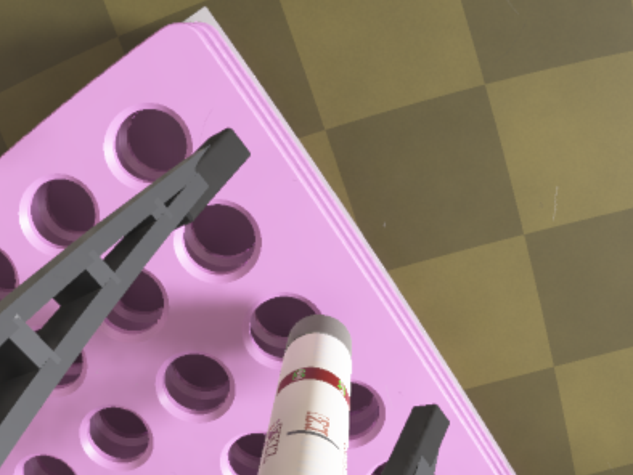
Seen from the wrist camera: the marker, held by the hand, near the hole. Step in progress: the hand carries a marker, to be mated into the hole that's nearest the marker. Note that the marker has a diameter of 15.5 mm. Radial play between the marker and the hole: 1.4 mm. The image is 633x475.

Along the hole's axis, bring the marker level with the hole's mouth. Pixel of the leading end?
(320, 326)
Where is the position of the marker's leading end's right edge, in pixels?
(347, 345)
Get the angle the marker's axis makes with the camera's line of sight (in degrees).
24
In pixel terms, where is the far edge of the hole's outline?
(281, 364)
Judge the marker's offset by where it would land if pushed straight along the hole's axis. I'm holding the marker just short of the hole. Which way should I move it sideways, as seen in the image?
Left.
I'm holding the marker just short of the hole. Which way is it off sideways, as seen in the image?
Right.
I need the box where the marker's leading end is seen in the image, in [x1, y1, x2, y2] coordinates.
[292, 316, 347, 367]
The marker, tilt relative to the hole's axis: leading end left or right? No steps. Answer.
right
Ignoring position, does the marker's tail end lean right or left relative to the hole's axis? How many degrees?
2° left
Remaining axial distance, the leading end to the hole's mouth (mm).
9.7 mm
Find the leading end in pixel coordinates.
(320, 342)
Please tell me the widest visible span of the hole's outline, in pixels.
72
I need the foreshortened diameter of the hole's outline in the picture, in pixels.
66
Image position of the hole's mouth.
(284, 332)
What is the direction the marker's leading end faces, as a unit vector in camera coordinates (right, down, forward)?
[0.00, -0.50, 0.86]
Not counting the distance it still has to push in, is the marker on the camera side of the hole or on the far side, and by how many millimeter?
On the camera side, 2.3 mm.
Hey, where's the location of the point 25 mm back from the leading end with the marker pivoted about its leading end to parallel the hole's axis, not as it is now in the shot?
(318, 389)
